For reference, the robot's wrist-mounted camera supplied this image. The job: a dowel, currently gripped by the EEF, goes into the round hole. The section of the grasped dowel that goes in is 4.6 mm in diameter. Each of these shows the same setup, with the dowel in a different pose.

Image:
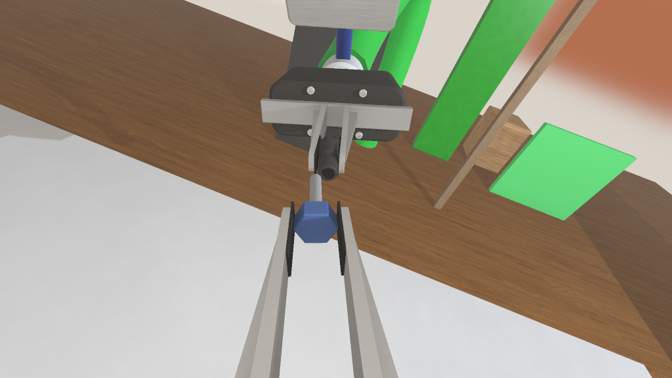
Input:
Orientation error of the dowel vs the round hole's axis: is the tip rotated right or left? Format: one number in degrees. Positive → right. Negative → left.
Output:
-2

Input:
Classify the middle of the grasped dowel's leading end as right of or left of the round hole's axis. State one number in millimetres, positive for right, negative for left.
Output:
-5

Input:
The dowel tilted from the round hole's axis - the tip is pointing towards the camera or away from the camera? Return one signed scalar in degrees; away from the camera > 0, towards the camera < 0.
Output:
9

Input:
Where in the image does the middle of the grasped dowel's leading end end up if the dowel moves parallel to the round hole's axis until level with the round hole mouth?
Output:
(315, 174)

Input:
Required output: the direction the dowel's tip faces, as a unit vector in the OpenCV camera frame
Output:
[-0.05, -0.57, 0.82]

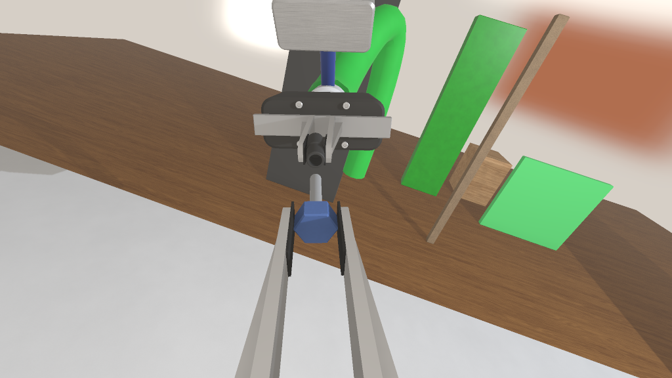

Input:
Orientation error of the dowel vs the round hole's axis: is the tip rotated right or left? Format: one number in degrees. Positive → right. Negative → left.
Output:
0

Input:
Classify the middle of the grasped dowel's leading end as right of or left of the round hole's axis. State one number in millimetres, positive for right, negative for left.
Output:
0

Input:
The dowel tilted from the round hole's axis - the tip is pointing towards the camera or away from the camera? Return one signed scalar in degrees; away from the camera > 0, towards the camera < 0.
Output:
0

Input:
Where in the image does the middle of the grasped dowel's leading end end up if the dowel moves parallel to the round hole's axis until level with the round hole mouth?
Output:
(315, 160)

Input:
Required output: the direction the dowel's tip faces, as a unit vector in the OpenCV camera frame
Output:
[-0.05, -0.57, 0.82]

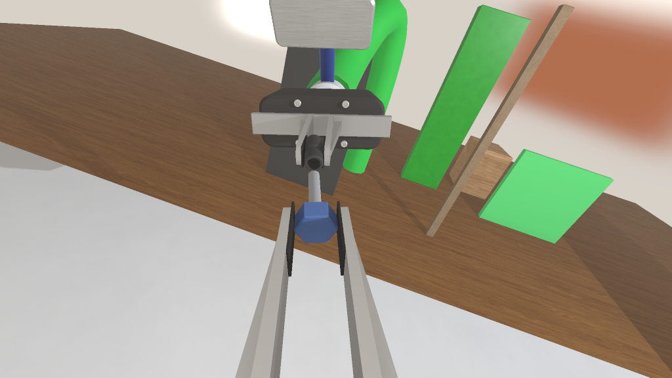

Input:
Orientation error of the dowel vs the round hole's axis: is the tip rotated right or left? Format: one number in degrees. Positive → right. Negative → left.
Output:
-2

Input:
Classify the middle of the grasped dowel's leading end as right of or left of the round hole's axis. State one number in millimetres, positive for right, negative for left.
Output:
0

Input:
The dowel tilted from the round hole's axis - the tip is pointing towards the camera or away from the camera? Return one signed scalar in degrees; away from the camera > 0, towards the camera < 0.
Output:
-2

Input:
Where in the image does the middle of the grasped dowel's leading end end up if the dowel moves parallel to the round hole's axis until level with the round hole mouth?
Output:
(313, 159)

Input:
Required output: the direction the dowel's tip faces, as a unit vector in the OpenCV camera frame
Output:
[-0.07, -0.62, 0.78]

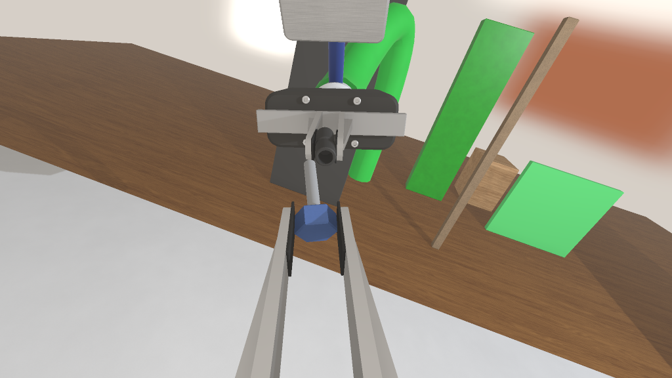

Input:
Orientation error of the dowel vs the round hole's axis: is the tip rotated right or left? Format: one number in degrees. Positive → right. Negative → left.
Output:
-6

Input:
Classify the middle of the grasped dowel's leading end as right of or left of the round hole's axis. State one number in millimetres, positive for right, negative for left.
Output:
-6

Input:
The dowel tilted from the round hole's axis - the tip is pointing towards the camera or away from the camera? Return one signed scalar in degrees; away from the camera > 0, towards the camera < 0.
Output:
-19

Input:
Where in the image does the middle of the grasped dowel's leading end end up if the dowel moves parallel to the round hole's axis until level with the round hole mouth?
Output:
(309, 159)

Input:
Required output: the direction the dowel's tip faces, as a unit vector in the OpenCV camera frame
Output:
[-0.12, -0.79, 0.59]

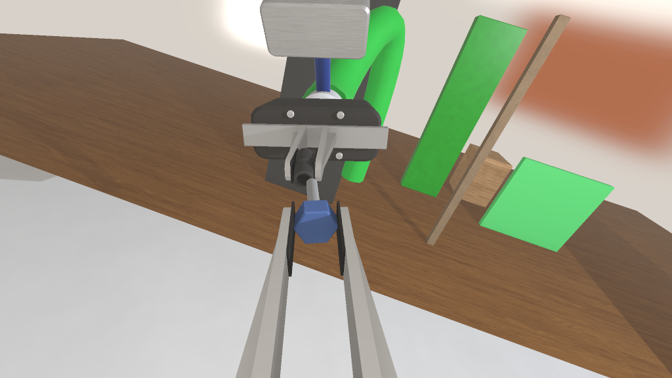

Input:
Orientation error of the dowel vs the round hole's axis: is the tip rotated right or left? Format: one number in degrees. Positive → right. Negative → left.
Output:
-3

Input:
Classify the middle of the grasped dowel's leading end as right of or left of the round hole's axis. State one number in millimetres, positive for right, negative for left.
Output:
3

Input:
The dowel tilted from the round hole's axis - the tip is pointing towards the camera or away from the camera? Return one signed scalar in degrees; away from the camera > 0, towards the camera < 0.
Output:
5

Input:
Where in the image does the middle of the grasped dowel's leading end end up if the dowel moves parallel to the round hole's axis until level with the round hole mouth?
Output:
(311, 180)

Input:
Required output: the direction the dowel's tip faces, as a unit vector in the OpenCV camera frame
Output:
[-0.11, -0.49, 0.86]

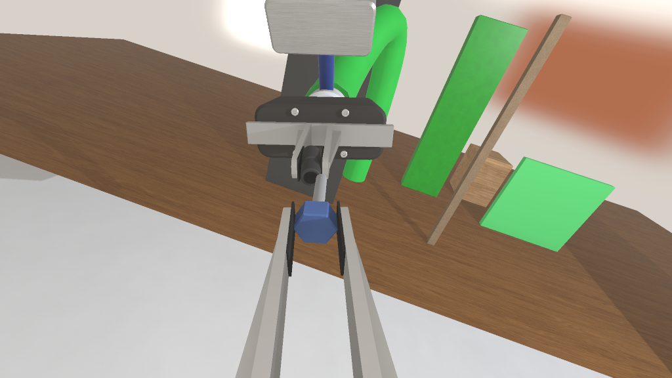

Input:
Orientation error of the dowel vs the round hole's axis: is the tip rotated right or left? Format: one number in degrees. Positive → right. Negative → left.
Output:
5

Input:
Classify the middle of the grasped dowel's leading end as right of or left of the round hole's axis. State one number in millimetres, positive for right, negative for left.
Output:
5

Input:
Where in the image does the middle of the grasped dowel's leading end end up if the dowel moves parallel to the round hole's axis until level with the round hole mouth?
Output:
(321, 177)

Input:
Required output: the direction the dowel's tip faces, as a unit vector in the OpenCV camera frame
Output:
[0.04, -0.57, 0.82]

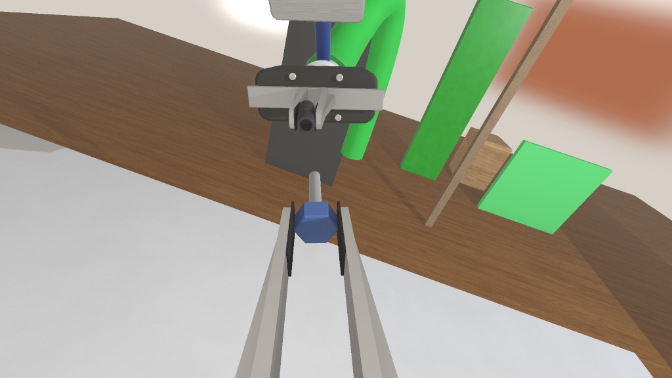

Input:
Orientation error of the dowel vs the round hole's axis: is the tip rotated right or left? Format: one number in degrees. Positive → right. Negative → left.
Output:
-1

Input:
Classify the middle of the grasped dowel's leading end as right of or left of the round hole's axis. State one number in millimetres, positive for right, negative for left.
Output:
5

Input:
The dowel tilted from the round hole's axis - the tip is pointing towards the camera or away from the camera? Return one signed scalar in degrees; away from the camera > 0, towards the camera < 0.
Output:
0

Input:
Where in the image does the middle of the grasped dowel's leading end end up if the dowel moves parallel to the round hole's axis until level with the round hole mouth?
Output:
(314, 141)

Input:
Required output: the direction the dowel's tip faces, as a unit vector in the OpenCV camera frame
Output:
[-0.06, -0.61, 0.79]

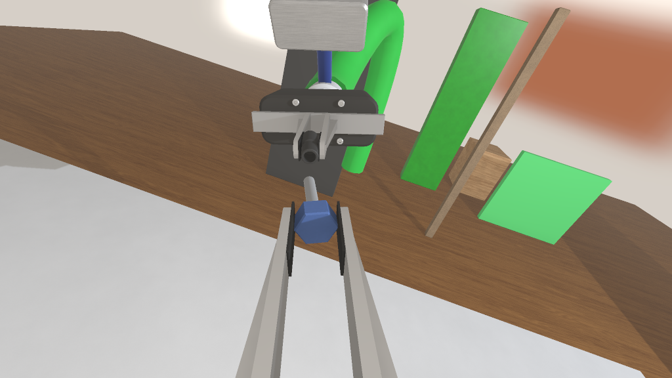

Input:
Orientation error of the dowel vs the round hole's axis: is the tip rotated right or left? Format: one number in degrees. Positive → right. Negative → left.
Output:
-6

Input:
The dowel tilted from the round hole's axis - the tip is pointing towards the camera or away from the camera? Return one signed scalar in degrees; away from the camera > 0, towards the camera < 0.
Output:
4

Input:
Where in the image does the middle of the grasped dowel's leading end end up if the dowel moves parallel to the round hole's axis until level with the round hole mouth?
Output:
(309, 153)

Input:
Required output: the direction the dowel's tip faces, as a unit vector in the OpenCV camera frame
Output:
[-0.15, -0.52, 0.84]
